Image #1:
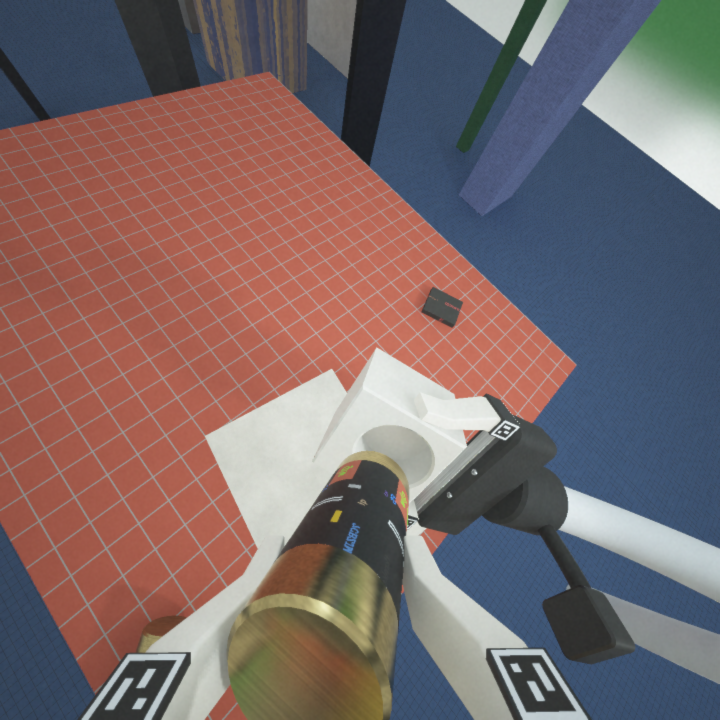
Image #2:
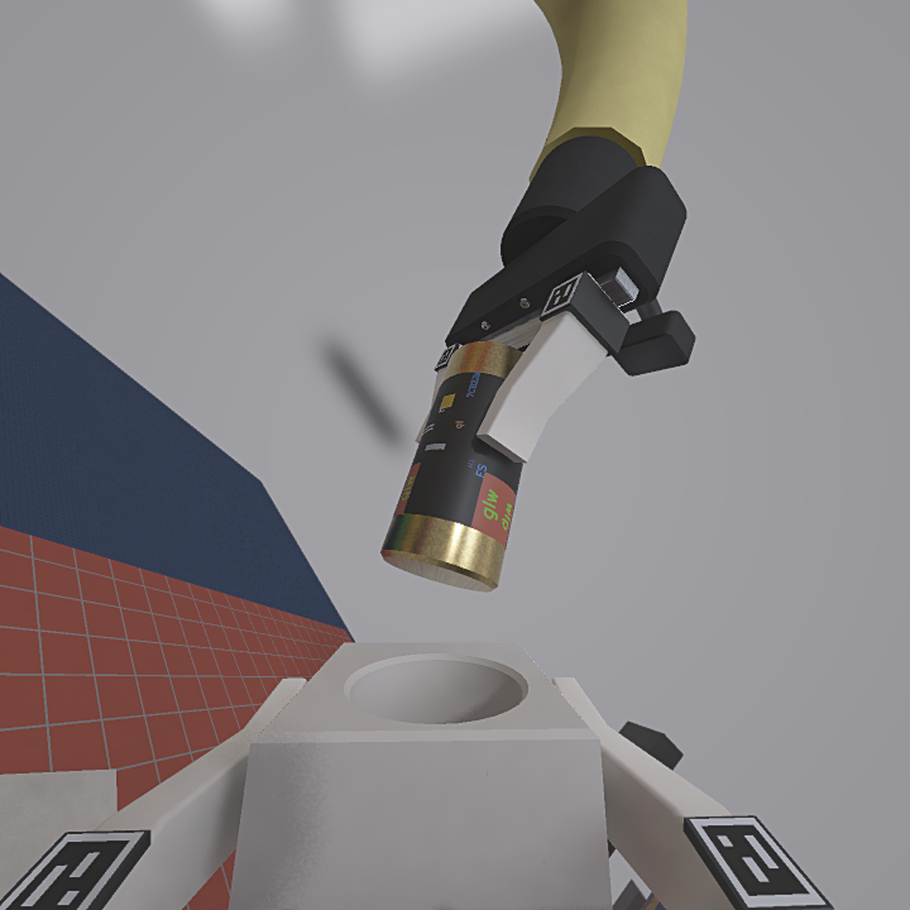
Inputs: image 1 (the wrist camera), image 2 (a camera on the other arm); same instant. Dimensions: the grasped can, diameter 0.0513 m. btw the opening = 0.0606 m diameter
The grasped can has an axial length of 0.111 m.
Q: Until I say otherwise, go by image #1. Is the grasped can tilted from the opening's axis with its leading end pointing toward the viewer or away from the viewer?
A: away
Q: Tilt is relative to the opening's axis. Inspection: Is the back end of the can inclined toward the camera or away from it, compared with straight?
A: The back end is inclined 18.6° toward the camera.
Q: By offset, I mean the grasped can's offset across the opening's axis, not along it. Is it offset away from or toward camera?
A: Toward
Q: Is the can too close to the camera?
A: Yes.
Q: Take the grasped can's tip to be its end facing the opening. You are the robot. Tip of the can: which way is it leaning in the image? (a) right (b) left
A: a
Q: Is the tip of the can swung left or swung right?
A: It's swung right.
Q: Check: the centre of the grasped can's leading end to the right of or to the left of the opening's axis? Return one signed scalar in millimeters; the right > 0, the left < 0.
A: -12.2
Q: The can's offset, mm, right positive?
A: -12.2 mm
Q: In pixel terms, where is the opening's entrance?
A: [392, 459]
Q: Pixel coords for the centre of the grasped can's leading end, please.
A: [371, 486]
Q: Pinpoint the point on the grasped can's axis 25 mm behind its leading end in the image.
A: [363, 508]
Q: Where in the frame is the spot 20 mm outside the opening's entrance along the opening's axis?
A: [390, 478]
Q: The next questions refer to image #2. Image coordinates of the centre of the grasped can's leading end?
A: [437, 575]
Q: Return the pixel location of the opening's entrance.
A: [437, 680]
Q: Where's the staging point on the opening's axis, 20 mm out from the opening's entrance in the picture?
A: [438, 619]
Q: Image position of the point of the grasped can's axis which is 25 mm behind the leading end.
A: [452, 519]
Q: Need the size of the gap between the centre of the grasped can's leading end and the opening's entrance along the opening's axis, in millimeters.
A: 34.8
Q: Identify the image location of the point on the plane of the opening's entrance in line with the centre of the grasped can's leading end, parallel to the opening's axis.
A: [434, 667]
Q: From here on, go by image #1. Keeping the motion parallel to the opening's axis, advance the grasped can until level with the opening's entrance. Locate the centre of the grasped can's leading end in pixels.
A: [377, 451]
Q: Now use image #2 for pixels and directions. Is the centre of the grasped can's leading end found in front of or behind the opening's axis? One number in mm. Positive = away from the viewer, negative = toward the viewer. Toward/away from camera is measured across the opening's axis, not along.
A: 13.1
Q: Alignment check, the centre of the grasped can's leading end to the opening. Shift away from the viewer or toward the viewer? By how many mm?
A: 13.1 mm toward
